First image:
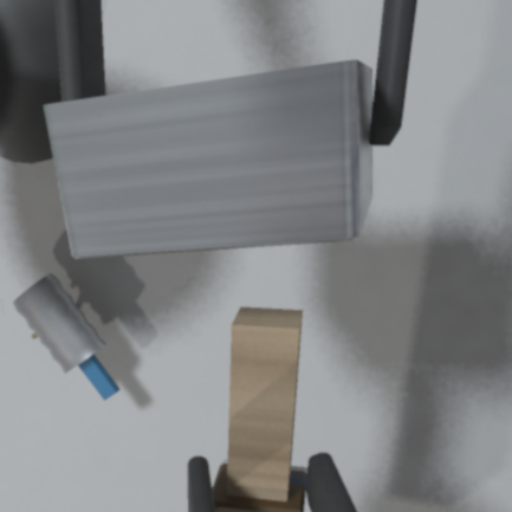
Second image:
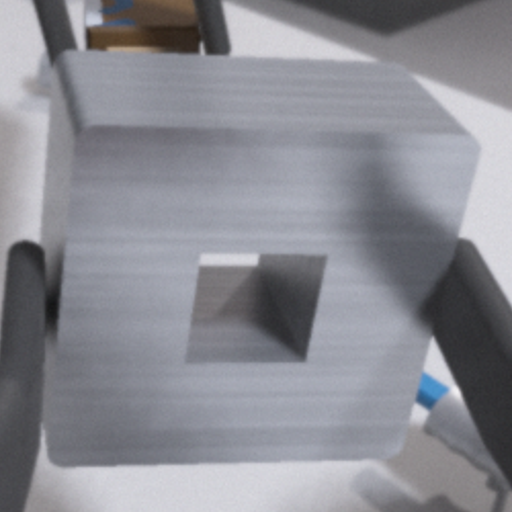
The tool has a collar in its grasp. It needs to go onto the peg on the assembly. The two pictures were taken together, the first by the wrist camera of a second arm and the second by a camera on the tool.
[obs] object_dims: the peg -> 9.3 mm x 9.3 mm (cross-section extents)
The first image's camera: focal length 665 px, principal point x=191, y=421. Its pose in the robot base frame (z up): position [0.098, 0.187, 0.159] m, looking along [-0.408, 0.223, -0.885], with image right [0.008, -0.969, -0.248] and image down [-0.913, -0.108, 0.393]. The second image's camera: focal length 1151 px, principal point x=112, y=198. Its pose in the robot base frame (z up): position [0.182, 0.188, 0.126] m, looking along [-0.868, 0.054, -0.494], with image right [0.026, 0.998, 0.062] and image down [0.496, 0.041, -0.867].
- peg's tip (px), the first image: x=268, y=317
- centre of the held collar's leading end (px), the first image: x=236, y=225
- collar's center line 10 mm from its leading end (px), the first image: x=229, y=143
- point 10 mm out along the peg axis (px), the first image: x=272, y=245
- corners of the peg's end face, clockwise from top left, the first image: x=240, y=306, x=303, y=310, x=299, y=328, x=231, y=324
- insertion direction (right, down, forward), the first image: [0.00, 0.90, 0.43]
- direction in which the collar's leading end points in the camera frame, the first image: [0.12, 0.90, 0.41]
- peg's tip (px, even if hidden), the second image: x=155, y=178
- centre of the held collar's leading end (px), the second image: x=211, y=216
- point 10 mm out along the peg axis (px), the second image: x=161, y=223
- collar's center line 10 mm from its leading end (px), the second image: x=236, y=269
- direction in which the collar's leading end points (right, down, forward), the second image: [-0.15, -0.46, 0.87]
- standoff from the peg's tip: 12.9 mm
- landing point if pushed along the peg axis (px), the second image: x=199, y=157
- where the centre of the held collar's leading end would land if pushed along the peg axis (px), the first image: x=234, y=320
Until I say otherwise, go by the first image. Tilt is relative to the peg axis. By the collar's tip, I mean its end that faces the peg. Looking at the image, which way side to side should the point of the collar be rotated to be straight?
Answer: Left
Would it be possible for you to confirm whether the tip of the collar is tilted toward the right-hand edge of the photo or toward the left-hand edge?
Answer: It is tilted toward the right-hand edge.
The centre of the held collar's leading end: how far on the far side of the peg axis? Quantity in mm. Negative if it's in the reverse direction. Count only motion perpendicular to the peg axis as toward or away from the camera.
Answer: -1.9
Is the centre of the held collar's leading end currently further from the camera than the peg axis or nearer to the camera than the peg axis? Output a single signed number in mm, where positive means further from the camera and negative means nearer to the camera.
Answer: -1.9
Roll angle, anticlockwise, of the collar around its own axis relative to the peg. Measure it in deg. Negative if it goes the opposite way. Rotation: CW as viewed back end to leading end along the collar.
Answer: -4.9
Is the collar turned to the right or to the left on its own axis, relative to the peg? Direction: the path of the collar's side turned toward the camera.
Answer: left
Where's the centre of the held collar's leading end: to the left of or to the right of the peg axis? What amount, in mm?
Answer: 4.8 mm left
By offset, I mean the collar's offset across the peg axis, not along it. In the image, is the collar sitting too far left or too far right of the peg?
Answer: Left
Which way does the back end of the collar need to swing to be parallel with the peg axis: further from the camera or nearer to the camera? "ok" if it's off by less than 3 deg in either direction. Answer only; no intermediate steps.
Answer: ok
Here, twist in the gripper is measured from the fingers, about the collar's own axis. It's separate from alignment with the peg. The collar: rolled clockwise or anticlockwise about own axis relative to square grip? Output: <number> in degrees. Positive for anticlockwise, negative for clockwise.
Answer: -4.9
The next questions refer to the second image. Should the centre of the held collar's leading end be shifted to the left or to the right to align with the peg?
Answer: left
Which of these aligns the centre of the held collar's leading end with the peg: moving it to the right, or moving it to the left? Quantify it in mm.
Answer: 5.0 mm left
